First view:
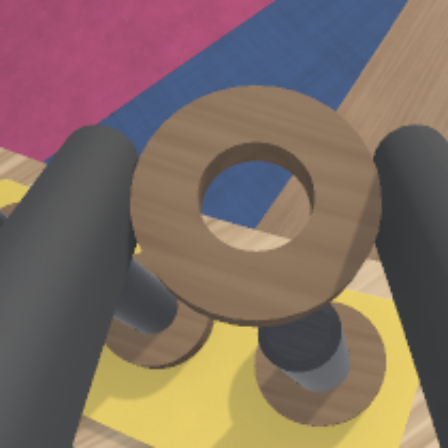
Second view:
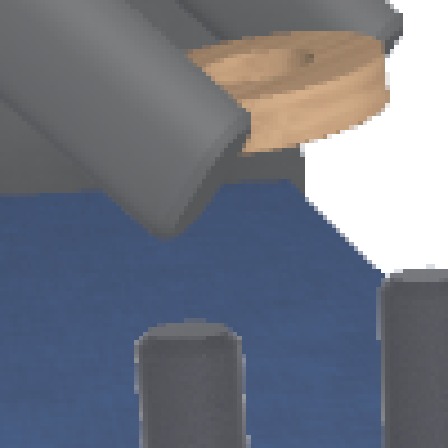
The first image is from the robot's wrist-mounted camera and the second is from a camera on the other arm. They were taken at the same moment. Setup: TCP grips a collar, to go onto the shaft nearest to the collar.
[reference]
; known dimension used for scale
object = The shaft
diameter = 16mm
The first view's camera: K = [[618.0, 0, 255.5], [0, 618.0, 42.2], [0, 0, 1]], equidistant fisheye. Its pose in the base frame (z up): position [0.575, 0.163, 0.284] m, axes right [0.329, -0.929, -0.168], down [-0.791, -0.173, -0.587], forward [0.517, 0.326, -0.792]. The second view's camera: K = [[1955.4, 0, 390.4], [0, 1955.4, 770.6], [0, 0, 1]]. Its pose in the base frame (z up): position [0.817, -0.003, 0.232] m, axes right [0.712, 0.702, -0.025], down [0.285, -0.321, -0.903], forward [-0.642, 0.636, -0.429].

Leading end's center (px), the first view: (256, 210)
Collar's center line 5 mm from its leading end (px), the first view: (256, 199)
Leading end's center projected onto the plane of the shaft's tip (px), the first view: (282, 264)
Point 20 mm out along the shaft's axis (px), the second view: (177, 190)
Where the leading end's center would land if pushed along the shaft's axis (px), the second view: (275, 332)
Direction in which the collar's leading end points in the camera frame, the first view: [0.00, 0.56, 0.83]
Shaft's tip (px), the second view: (187, 330)
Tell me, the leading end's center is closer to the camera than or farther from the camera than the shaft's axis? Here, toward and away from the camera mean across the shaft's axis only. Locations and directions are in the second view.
Closer
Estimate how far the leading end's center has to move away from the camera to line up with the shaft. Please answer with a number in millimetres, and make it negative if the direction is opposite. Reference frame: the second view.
4
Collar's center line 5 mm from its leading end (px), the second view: (258, 81)
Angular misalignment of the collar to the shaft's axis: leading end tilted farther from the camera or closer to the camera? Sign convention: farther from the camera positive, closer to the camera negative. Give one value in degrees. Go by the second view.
7
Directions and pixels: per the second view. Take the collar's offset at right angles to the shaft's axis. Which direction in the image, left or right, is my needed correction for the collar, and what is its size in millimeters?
Left, 13 mm
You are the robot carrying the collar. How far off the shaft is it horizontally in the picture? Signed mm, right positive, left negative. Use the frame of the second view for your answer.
+13 mm
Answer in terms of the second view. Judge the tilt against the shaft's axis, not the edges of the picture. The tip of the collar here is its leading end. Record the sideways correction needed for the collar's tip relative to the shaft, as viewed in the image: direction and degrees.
Left, 7°
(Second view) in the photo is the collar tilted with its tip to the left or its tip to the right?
right
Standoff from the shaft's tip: 30 mm
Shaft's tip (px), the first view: (298, 329)
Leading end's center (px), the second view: (264, 117)
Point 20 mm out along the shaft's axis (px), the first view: (284, 309)
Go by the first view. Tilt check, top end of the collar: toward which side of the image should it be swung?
Left
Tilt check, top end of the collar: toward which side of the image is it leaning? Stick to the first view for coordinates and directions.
Right
